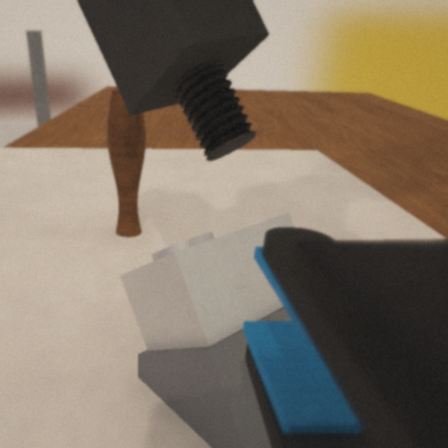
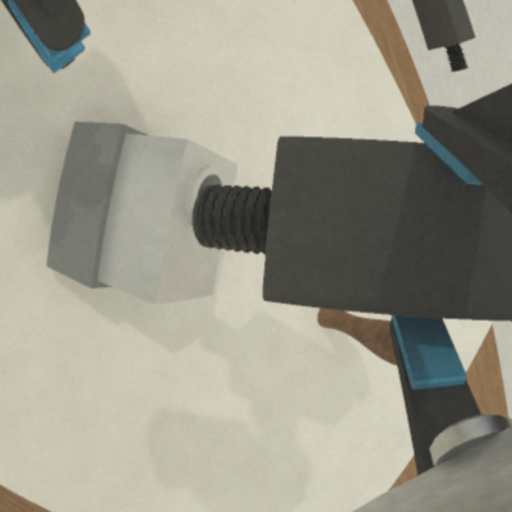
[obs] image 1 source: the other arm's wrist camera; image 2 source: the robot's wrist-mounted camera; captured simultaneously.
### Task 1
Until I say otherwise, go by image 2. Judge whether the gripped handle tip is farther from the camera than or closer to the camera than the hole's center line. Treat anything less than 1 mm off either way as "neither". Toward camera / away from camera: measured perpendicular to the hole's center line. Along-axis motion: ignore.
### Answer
closer
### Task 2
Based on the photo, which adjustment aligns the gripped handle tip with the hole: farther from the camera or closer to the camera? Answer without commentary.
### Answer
farther
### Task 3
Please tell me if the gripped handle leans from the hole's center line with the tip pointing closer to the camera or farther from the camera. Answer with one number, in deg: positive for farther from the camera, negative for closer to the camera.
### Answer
-1.4
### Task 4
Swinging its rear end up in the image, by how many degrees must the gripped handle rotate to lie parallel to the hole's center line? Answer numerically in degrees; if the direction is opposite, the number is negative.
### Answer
-6.0
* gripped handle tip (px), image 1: (231, 148)
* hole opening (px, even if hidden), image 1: (181, 243)
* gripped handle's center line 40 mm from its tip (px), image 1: (169, 18)
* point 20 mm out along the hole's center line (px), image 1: (160, 187)
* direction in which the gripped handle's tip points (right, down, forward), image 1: [0.44, 0.90, 0.05]
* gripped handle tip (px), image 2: (207, 216)
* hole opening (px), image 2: (210, 198)
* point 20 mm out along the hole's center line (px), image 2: (262, 208)
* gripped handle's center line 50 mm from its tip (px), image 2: (418, 232)
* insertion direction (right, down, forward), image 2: [-0.95, -0.17, 0.25]
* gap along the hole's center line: 19.2 mm
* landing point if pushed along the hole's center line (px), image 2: (150, 203)
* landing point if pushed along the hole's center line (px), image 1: (255, 212)
